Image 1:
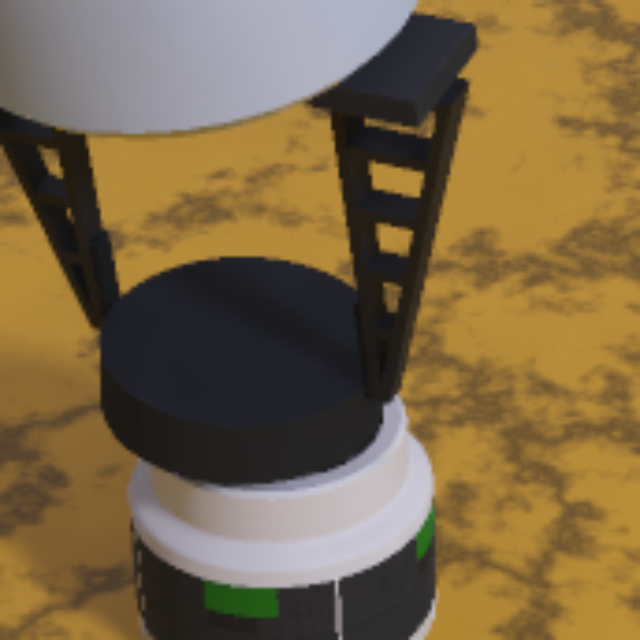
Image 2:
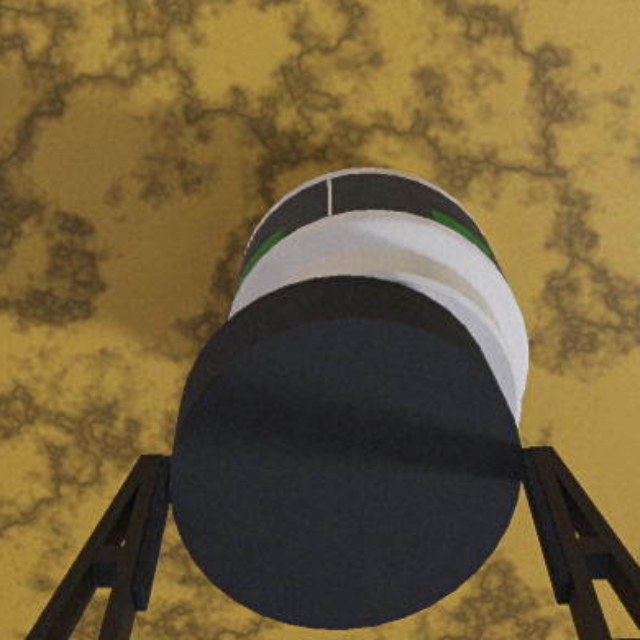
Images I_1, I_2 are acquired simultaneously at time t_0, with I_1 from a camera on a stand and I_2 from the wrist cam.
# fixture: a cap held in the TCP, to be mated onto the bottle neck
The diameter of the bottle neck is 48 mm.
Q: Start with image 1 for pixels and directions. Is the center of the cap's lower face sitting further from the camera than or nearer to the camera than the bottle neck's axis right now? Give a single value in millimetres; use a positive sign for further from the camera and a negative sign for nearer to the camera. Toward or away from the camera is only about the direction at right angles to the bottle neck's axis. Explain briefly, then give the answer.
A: Image 1: leading end at (242, 396), bottle neck at (277, 419)
Image 2: leading end at (339, 422), bottle neck at (379, 406)
Let g be the gap along the axis, d the offset away from image 1's camera, and s the offset to the right in image 1
s ≈ -6.1 mm
In image 1 it looks 4.6 mm out along the axis: 0.83 g + 0.55 d = 4.6
In image 2 it looks 1.8 mm out along the axis: 0.56 g - 0.74 d - 0.37 s = 1.8
Solving: g = 3.4 mm, d = 3.2 mm
So: 3.2

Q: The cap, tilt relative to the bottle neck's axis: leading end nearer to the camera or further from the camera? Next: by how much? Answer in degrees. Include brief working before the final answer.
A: If it were straight, the cap would be seen about 57° from end-on
It's seen about 53° from end-on
Its tail end leans 57 - 53 = 4° nearer to the camera, so its leading end points further from the camera
So: further, 4 degrees

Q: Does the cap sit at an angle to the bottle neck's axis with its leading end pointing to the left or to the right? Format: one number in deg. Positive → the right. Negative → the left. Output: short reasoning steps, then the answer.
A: Leading end at (242, 396)
10 mm back along its center line: (243, 352)
If it were straight, that would be at (240, 350)
The difference has a component of 3.0 px to the right
At about 5.44 px/mm, that's 3.0 / 5.44 = 0.6 mm
Its tail end leans asin(0.6 / 10) = 3° that way, so its leading end points to the left
So: -3

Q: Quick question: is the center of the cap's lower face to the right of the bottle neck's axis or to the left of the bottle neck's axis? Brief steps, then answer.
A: Leading end at (242, 396), bottle neck at (277, 419)
Gap along the axis ≈ 3.4 mm
Pushed straight on, it lands at (243, 411)
Its miss has a component of 32.8 px to the left
Scale that way ≈ 5.4 px/mm
Offset = 32.8 / 5.4 = 6.1 mm
So: left
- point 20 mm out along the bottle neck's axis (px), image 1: (272, 326)
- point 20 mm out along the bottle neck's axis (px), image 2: (389, 491)
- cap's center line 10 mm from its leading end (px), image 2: (346, 465)
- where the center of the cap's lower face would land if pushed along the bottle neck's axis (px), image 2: (339, 409)

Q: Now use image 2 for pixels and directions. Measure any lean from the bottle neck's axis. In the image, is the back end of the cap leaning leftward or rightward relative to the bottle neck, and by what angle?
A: Rightward, 5°
